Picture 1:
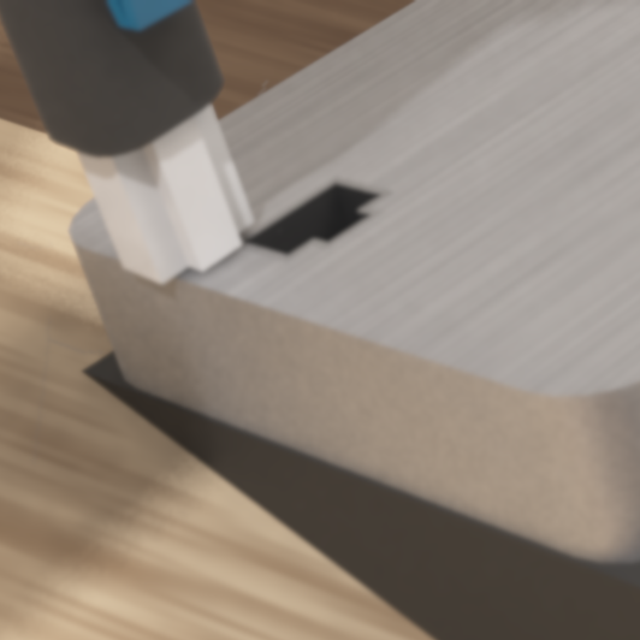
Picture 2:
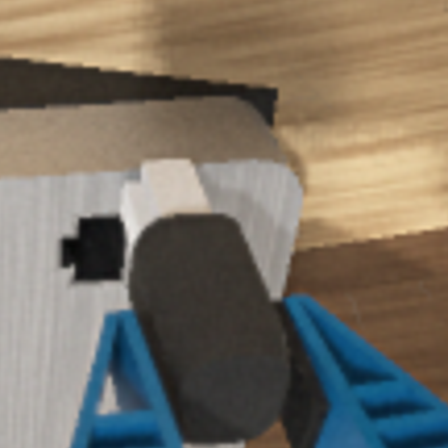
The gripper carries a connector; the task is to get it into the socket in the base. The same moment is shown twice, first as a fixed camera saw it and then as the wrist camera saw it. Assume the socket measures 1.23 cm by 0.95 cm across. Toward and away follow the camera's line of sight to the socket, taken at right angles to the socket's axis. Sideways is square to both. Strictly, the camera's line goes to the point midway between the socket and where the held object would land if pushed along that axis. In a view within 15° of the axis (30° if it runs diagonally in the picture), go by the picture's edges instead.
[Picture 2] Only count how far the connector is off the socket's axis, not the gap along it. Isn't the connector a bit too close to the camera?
Yes
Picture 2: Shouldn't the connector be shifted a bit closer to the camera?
No
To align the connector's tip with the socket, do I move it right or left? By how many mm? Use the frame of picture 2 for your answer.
10.4 mm left
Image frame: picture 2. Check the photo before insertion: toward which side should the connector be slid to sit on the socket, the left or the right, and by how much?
The left, 10.4 mm
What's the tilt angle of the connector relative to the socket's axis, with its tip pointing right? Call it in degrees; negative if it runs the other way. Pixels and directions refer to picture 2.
1.2
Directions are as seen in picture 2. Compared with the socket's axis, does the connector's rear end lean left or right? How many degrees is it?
1.2° left
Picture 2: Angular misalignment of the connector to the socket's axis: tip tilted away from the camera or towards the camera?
Away
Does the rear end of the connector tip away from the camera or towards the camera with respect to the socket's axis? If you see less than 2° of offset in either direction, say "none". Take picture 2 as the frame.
Towards
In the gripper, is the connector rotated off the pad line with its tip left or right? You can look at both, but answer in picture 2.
Right
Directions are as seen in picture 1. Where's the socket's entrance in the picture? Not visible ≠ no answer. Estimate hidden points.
(312, 218)
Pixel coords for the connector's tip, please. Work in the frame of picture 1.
(189, 246)
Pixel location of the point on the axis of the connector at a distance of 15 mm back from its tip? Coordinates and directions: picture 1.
(137, 112)
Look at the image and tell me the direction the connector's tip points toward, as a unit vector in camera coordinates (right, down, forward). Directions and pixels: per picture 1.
[0.27, 0.79, 0.56]
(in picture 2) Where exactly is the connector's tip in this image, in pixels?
(161, 194)
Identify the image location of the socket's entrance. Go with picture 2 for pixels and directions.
(100, 249)
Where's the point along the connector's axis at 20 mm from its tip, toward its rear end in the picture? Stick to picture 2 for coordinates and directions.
(192, 286)
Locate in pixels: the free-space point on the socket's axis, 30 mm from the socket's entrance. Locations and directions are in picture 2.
(145, 405)
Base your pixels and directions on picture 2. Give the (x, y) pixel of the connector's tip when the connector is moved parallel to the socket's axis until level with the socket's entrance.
(160, 192)
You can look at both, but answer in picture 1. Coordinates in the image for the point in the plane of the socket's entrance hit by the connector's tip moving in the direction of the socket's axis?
(191, 251)
